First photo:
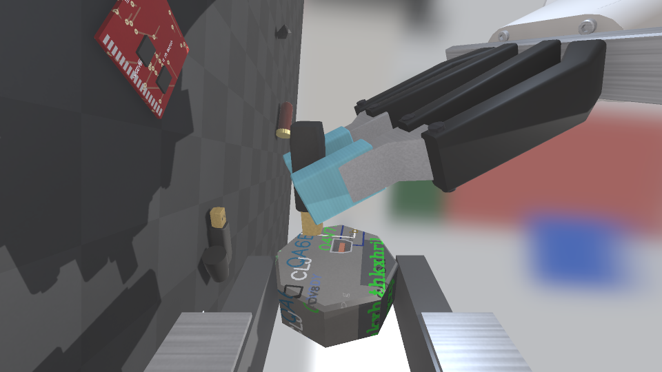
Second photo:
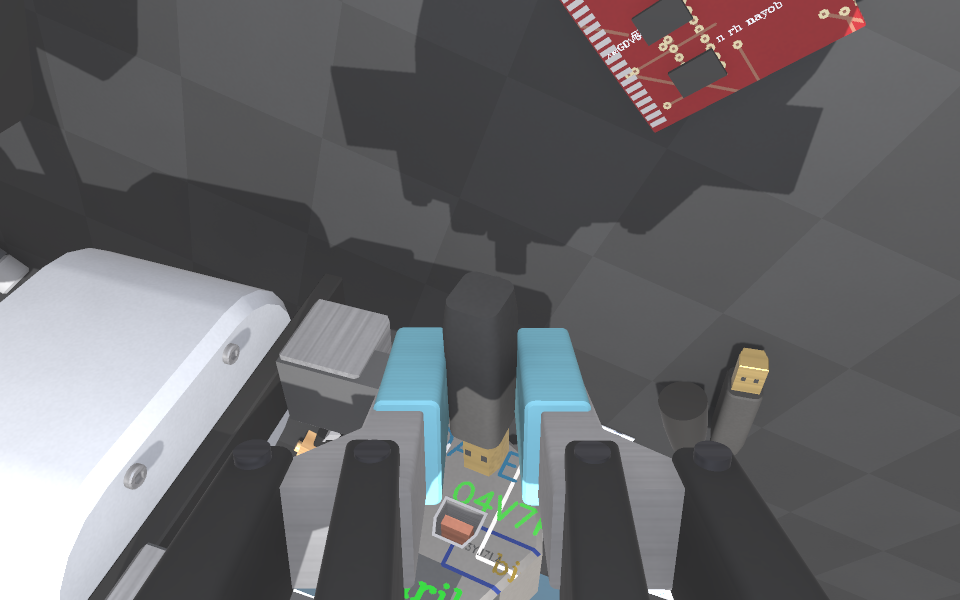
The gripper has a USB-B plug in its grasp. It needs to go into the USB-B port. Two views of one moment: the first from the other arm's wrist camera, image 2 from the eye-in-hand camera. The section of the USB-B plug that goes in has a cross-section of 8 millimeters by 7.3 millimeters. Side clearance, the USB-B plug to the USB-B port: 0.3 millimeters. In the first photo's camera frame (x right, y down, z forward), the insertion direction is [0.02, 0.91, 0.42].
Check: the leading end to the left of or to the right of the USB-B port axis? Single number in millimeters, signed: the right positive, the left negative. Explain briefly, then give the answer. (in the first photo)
Leading end at (313, 230), USB-B port at (341, 245)
Gap along the axis ≈ 6.5 mm
Pushed straight in, it lands at (314, 243)
Its miss has a component of 27.5 px to the left
Scale that way ≈ 2.31 px/mm
Offset = 27.5 / 2.31 = 11.9 mm
=> -11.9
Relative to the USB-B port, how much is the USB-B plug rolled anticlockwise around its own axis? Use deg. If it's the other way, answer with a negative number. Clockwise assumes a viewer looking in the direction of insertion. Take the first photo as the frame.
-1
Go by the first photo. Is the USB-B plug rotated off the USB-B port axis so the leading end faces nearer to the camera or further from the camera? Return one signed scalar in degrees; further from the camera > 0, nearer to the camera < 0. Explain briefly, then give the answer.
If it were straight, the USB-B plug would be seen about 56° from end-on
It's seen about 55° from end-on
Its tail end leans 56 - 55 = 1° nearer to the camera, so its leading end points further from the camera
=> 1
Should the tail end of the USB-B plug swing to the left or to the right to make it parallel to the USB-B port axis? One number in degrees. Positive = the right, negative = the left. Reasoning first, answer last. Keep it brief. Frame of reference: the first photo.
Leading end at (313, 230)
30 mm back along its center line: (309, 164)
If it were straight, that would be at (309, 164)
The difference has a component of 0.5 px to the left
At about 2.64 px/mm, that's 0.5 / 2.64 = 0.2 mm
Its tail end leans asin(0.2 / 30) = 0° that way
=> 0
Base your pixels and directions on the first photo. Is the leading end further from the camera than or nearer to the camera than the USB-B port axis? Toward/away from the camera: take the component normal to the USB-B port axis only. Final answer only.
further
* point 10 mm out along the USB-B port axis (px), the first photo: (341, 226)
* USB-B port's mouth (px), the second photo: (457, 522)
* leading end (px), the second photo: (484, 458)
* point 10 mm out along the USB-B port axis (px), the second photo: (455, 496)
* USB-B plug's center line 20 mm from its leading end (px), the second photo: (482, 396)
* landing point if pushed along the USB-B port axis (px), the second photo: (484, 476)
